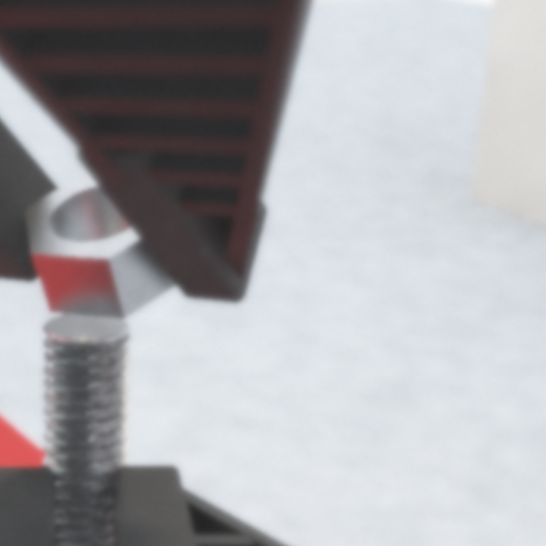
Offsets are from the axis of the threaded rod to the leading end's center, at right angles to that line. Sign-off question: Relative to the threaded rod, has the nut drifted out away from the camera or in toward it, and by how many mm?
Out away from the camera, 4 mm

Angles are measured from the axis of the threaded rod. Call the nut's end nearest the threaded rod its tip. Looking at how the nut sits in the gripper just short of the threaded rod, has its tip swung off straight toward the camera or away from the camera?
Its tip has swung 19.7° away from the camera.

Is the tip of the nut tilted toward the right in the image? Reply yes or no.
yes

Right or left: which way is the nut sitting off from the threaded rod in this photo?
right

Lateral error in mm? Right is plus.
3 mm
